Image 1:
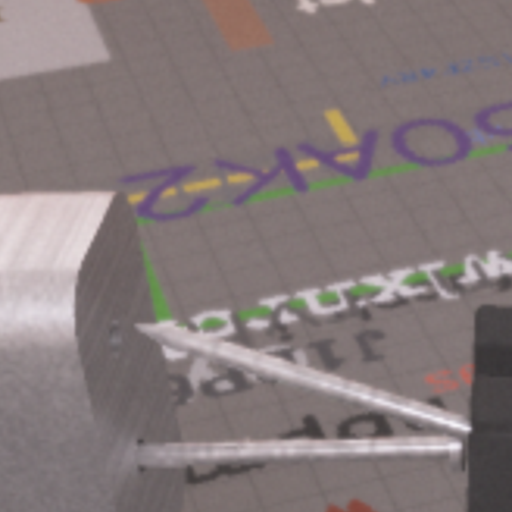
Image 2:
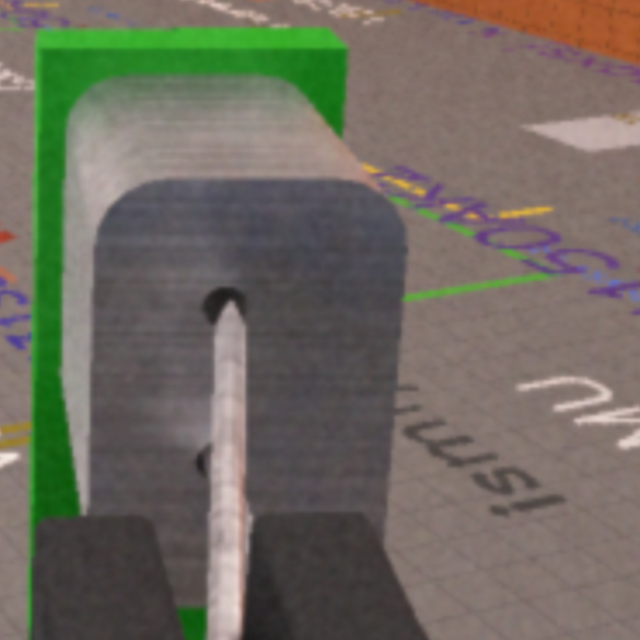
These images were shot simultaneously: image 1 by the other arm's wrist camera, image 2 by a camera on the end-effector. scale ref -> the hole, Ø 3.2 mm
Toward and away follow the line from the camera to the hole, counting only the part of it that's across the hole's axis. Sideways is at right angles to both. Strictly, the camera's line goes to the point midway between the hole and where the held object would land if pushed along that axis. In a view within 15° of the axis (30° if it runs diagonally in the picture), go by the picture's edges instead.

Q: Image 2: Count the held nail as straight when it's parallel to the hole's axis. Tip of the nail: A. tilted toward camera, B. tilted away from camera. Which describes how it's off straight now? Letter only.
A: A
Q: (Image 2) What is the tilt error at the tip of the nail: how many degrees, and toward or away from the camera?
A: 12° toward the camera
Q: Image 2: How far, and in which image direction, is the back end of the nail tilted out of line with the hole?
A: 15° to the left
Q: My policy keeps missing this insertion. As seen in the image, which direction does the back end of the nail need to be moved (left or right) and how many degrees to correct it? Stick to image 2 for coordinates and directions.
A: Right, 15 degrees
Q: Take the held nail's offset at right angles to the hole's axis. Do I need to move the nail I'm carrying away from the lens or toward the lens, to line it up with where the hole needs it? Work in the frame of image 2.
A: I need to move it away from the lens.
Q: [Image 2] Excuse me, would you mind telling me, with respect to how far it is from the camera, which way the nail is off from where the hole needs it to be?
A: Too near the camera
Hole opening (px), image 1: (115, 338)
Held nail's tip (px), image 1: (135, 325)
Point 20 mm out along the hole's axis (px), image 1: (350, 332)
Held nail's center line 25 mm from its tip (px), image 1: (418, 414)
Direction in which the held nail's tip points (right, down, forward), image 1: [-0.95, -0.30, -0.04]
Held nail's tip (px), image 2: (230, 301)
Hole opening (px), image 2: (225, 307)
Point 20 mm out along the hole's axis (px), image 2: (280, 436)
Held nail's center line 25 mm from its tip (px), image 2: (226, 576)
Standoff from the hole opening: 1.9 mm
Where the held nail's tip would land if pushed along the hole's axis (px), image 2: (226, 291)
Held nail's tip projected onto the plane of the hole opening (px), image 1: (112, 326)
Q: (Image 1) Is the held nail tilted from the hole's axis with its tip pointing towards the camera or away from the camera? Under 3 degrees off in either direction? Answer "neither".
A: neither
